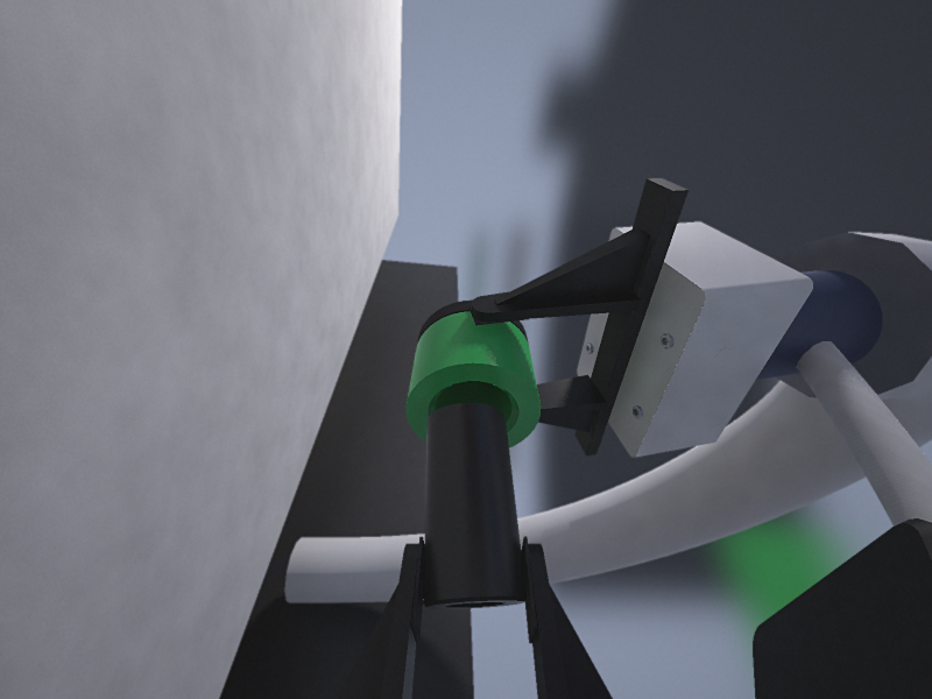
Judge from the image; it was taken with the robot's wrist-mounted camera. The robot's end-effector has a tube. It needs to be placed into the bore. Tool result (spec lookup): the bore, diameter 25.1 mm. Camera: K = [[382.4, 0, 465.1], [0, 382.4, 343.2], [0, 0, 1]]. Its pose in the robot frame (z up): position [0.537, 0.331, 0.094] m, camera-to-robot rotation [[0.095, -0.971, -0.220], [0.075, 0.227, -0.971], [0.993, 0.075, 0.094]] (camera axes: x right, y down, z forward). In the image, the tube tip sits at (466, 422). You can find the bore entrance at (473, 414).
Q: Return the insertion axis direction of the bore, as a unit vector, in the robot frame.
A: [0.42, -0.91, 0.04]
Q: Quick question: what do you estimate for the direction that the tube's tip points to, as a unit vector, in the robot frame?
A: [0.63, -0.78, -0.04]
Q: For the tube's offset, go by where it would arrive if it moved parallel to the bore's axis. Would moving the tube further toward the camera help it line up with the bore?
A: No
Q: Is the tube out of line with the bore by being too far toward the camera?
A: Yes
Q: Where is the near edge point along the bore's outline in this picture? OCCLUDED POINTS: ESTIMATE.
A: (473, 385)
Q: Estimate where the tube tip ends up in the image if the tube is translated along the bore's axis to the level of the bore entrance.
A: (466, 410)
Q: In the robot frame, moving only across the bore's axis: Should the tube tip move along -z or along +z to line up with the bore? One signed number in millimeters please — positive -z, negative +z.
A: -2.4
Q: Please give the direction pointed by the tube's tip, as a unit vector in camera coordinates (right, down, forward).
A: [-0.04, -0.79, 0.61]
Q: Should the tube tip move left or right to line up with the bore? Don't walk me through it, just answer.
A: right
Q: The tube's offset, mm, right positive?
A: -2.2 mm
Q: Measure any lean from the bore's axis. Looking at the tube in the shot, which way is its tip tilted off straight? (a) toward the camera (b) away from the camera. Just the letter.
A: a
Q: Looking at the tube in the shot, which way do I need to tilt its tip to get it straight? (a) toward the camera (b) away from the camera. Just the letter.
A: b
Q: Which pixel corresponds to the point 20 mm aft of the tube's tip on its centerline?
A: (469, 488)
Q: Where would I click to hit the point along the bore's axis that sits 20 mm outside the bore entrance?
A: (473, 468)
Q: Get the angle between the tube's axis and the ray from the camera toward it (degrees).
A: 64 deg
